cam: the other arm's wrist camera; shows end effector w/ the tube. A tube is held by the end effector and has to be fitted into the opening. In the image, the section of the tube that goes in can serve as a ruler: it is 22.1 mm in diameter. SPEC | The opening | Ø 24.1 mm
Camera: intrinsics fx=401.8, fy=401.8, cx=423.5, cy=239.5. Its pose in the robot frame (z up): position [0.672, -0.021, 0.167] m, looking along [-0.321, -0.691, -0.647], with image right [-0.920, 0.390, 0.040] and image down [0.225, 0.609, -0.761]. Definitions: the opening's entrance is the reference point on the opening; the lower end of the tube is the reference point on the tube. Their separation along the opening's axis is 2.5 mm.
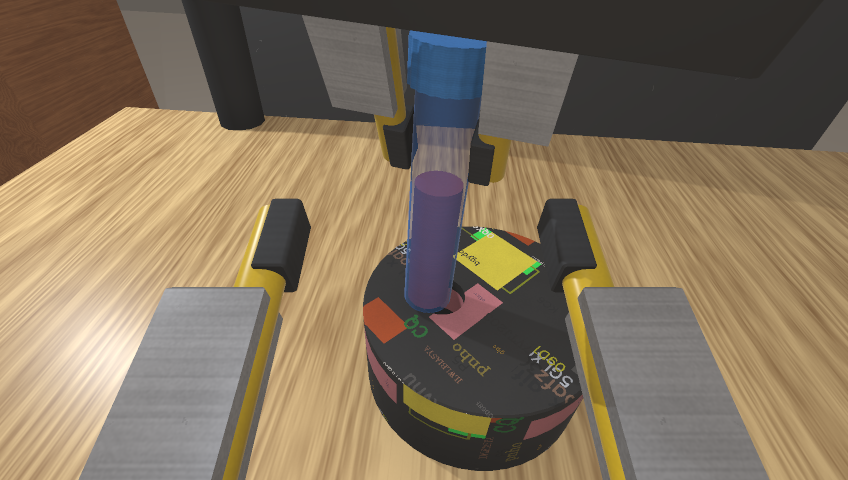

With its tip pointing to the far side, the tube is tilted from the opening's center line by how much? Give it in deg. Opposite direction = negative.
-1
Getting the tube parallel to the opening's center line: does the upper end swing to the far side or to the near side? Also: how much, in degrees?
1° to the near side
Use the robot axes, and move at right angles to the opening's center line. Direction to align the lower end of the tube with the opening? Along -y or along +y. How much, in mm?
0.2 mm -y
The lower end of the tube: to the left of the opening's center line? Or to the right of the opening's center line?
left
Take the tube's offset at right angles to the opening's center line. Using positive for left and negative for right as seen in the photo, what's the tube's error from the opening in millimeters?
+6.4 mm
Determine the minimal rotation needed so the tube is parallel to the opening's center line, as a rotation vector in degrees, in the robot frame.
[0, 2, 0]
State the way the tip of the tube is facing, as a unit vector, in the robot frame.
[0.03, 0.01, -1.00]
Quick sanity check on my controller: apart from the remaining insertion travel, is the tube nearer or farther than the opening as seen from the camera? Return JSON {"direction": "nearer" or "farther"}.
{"direction": "nearer"}
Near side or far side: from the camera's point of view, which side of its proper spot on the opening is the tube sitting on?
Near side
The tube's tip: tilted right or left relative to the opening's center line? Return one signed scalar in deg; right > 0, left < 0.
-1
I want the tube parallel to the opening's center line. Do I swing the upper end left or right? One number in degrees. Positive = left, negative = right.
1
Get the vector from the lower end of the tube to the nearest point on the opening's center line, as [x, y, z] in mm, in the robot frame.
[-7.4, -0.2, 0.0]
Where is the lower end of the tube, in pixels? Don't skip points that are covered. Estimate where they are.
[427, 296]
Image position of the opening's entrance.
[440, 295]
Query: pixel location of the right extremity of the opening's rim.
[465, 297]
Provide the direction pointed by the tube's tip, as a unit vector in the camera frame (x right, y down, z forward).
[-0.07, 0.77, 0.63]
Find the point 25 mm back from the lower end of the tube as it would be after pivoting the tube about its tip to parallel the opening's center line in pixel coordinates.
[429, 258]
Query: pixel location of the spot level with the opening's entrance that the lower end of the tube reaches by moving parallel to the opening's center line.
[427, 299]
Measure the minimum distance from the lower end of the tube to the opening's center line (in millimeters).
7.4
